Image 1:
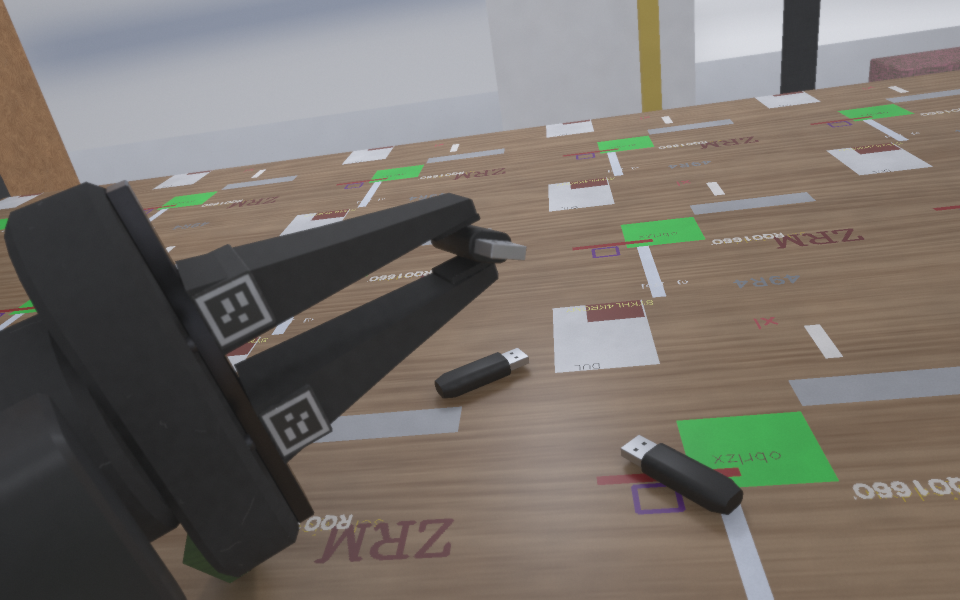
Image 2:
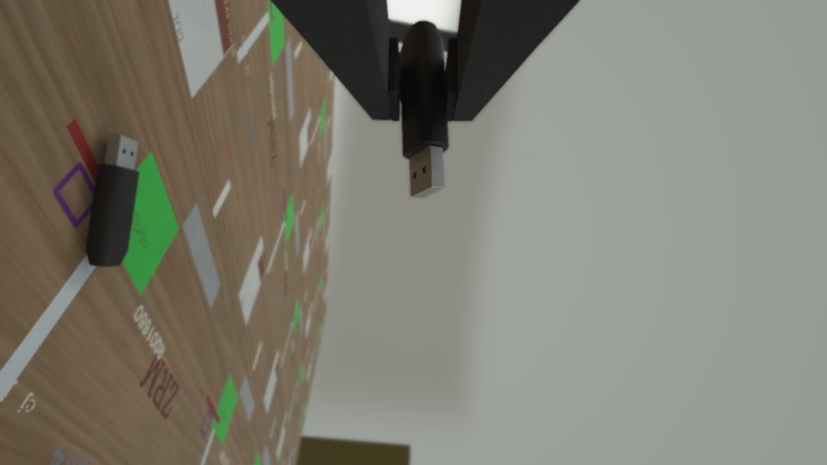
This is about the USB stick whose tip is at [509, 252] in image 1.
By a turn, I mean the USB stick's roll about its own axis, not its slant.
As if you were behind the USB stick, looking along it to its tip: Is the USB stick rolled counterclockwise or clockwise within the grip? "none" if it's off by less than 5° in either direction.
Counterclockwise

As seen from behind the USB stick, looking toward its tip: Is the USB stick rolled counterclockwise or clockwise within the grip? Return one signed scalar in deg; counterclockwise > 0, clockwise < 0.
30
